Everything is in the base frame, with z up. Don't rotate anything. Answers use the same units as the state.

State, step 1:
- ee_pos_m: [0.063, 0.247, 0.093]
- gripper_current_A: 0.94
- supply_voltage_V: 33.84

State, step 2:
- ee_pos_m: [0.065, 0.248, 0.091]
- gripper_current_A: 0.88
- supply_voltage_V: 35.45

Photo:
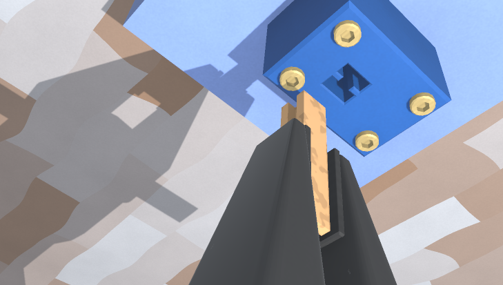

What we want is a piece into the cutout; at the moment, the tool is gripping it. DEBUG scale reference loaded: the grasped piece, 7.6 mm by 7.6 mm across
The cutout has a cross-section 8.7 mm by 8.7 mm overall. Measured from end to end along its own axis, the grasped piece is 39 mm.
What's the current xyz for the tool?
[0.065, 0.248, 0.091]

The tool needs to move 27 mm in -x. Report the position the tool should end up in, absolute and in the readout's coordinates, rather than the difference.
[0.038, 0.248, 0.091]

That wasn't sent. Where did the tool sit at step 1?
[0.063, 0.247, 0.093]
